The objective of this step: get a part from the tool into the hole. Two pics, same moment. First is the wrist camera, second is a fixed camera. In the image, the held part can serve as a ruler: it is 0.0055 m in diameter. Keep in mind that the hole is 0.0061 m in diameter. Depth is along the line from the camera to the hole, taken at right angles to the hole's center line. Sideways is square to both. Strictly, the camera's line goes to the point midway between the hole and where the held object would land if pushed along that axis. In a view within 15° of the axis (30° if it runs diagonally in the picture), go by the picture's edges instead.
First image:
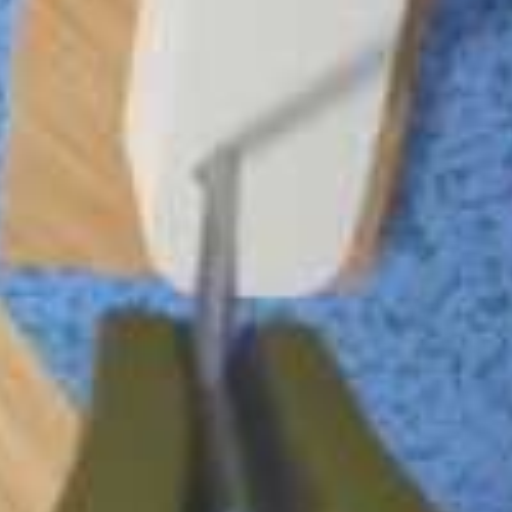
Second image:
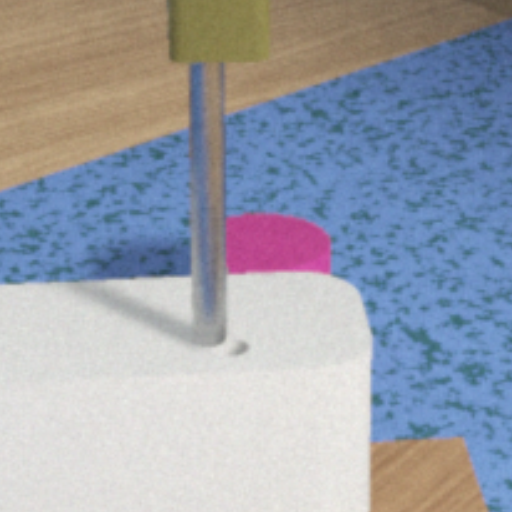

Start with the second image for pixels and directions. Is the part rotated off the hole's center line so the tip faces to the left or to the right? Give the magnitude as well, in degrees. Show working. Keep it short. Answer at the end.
Tip at (209, 336)
30 mm back along its center line: (207, 179)
If it were straight, that would be at (209, 160)
The difference has a component of 1.1 px to the left
At about 6.52 px/mm, that's 1.1 / 6.52 = 0.2 mm
Its rear end leans asin(0.2 / 30) = 0° that way
Final answer: 0 degrees

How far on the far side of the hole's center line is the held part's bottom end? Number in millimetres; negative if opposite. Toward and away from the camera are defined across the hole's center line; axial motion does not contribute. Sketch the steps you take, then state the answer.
The second image: tip at (209, 336), hole at (230, 347)
The first image: tip at (223, 161), hole at (212, 173)
Let g be the gap along the axis, d the offset away from the second image's camera, and s the offset to the right in the second image
s ≈ -3.2 mm
In the second image it looks 1.8 mm out along the axis: 0.89 g + 0.45 d = 1.8
In the first image it looks 2.4 mm across the axis (right is positive): 0.86 d - 0.52 s = 2.4
Solving: g = 1.6 mm, d = 0.9 mm
Final answer: 0.9

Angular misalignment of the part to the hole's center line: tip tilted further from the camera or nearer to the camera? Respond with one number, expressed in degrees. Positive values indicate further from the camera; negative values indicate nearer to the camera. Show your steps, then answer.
If it were straight, the part would be seen about 64° from end-on
It's seen about 52° from end-on
Its rear end leans 64 - 52 = 12° nearer to the camera, so its tip points further from the camera
Final answer: 12

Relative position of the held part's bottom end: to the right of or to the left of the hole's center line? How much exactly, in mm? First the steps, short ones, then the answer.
Tip at (209, 336), hole at (230, 347)
Gap along the axis ≈ 1.6 mm
Pushed straight in, it lands at (209, 345)
Its miss has a component of 20.4 px to the left
Scale that way ≈ 6.33 px/mm
Offset = 20.4 / 6.33 = 3.2 mm
Final answer: 3.2 mm left
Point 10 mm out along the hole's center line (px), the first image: (222, 203)
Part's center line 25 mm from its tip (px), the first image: (219, 232)
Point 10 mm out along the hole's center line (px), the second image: (230, 289)
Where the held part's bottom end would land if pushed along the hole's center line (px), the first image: (221, 156)
